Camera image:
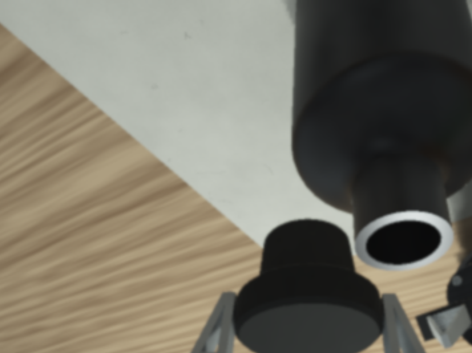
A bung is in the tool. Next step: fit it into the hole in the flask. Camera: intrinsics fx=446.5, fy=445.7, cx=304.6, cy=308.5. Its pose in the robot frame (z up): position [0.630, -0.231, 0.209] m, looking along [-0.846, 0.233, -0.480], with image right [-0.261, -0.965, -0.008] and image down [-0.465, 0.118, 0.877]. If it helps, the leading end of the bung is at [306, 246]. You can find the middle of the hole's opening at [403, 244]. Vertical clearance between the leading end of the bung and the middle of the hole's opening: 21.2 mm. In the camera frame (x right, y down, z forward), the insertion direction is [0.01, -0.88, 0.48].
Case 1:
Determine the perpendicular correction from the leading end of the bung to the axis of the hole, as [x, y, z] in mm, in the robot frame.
[-33.7, -21.6, 0.0]

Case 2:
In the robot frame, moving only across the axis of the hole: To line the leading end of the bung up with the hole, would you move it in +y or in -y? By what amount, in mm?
-y, 22 mm

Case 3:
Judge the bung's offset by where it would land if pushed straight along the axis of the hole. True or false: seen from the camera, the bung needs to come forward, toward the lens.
False

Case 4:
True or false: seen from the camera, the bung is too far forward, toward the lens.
True

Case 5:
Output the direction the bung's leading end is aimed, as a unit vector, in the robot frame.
[0.01, 0.03, -1.00]

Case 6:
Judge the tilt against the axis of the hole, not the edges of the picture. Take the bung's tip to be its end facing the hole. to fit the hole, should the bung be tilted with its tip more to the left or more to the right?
right

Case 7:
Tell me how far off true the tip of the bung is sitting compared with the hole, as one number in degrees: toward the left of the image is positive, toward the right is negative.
1.6°

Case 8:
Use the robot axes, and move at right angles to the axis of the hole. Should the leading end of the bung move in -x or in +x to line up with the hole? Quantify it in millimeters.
-x, 34 mm

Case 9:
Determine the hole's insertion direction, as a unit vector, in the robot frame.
[0.00, 0.00, -1.00]

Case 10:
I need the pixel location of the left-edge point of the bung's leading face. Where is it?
[264, 251]

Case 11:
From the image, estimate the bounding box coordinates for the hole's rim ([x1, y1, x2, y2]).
[365, 219, 441, 265]

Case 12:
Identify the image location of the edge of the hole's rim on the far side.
[401, 265]

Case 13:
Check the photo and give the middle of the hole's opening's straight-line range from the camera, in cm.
14.2 cm

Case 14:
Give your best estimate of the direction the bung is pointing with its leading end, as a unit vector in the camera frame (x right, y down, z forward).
[-0.02, -0.88, 0.47]

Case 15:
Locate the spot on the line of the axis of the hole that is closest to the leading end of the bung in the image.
[410, 303]

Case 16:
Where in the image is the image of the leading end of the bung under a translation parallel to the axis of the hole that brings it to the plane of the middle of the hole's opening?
[307, 179]

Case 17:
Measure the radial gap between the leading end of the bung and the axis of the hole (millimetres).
40 mm
